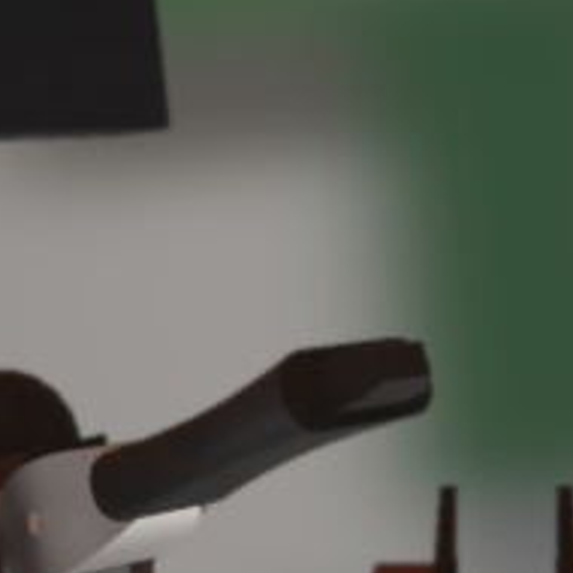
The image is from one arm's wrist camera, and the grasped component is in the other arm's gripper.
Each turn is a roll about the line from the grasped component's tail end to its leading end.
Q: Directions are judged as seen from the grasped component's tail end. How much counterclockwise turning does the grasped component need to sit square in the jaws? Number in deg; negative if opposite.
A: -4
